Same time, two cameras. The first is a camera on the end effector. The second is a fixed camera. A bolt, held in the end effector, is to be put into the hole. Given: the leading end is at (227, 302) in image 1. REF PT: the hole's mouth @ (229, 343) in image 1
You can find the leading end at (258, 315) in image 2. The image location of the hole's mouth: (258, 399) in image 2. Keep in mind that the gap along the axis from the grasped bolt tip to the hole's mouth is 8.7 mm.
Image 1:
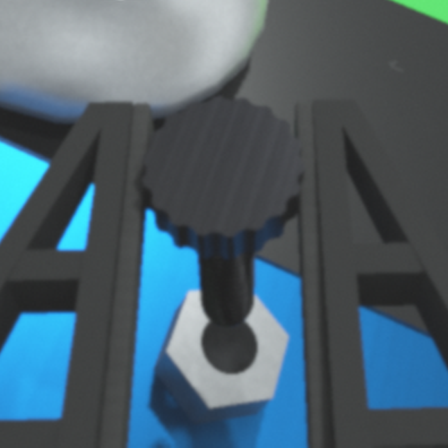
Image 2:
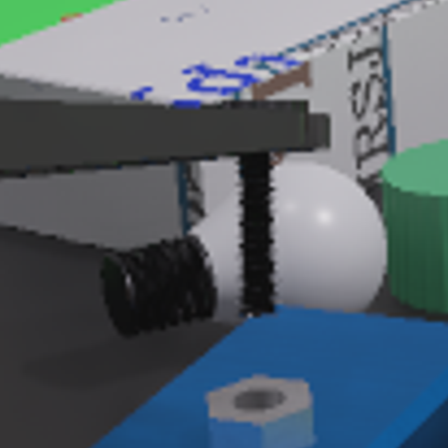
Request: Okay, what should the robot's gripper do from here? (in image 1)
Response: Tilt the bolt's upper end 20° to the right, pivoting on its leading end. Shift the bolt 3.2 mm to the right. Then slide it straight in.

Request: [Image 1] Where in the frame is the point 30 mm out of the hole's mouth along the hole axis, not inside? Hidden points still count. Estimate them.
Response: (356, 194)

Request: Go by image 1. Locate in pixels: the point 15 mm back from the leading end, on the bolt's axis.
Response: (225, 220)

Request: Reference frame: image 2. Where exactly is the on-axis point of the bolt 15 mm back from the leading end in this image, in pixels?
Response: (256, 179)

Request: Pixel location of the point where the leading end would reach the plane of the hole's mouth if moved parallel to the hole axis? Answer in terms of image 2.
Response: (264, 387)

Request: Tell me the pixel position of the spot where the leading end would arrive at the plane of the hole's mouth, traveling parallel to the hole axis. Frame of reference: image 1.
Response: (198, 339)

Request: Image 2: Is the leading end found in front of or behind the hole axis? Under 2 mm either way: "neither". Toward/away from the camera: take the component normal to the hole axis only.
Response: Behind

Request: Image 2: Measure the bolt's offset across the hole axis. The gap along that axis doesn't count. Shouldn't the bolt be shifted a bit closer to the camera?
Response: Yes
